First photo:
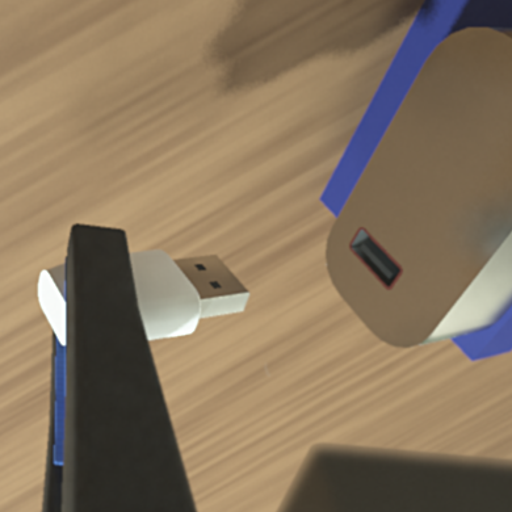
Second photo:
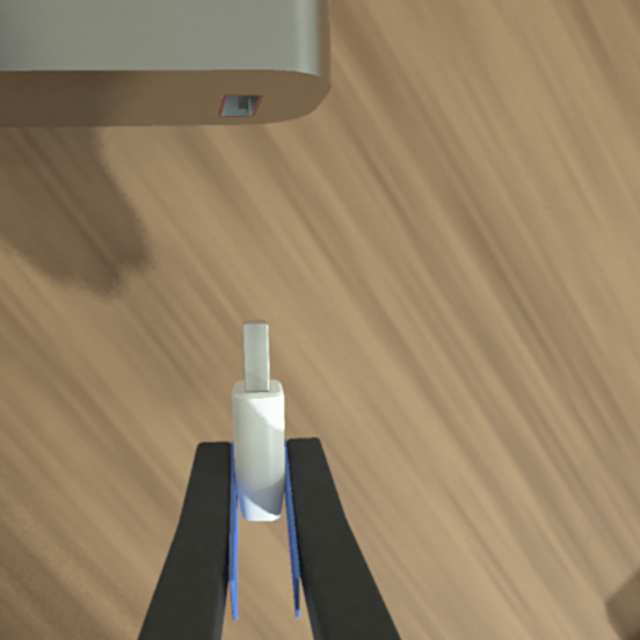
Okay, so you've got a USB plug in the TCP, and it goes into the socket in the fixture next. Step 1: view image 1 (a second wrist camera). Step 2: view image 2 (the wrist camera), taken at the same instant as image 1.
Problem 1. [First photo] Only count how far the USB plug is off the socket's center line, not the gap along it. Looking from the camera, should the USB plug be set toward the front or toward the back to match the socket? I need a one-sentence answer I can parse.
It should be set toward the front.
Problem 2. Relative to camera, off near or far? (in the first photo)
Far
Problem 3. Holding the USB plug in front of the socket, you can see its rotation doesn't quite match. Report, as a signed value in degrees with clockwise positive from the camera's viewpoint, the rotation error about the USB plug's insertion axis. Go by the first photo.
-6.2 degrees
